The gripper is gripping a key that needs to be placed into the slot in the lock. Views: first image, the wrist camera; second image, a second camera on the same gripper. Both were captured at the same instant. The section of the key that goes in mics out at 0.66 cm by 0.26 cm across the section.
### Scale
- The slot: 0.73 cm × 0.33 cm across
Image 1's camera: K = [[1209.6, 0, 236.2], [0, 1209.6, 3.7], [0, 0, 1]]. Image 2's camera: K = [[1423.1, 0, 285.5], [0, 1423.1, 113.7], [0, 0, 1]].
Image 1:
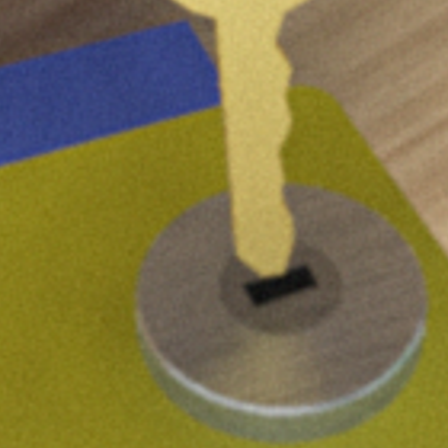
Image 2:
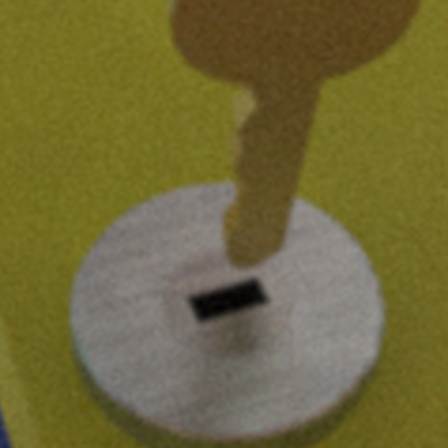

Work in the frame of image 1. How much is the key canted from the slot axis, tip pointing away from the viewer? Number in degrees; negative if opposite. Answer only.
-8
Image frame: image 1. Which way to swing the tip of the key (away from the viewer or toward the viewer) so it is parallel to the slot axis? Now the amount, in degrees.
8 deg away
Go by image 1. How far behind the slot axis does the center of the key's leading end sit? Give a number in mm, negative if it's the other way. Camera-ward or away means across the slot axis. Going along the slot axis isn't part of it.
-2
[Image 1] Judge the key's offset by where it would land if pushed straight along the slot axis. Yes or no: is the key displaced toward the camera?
Yes
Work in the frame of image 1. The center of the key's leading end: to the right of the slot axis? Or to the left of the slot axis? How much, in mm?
1 mm left
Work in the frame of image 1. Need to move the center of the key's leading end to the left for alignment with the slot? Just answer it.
no
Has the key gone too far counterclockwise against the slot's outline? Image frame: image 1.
No
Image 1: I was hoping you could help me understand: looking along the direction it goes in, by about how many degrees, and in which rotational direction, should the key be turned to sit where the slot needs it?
12° counterclockwise
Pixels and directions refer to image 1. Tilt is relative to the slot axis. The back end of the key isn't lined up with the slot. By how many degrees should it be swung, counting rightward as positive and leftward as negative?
+4°
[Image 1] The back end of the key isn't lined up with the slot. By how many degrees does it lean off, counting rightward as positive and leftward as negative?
-4°
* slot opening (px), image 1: (280, 285)
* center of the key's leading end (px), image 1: (270, 265)
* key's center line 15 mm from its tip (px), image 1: (261, 141)
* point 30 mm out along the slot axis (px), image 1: (283, 57)
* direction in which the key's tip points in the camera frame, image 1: [0.07, 0.87, 0.49]
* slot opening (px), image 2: (228, 300)
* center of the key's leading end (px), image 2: (242, 256)
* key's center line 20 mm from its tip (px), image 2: (265, 136)
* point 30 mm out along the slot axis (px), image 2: (241, 79)
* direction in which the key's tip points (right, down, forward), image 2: [-0.12, 0.57, 0.81]
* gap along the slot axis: 5 mm
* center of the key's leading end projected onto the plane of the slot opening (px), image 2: (240, 287)
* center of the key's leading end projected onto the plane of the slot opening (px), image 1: (270, 297)
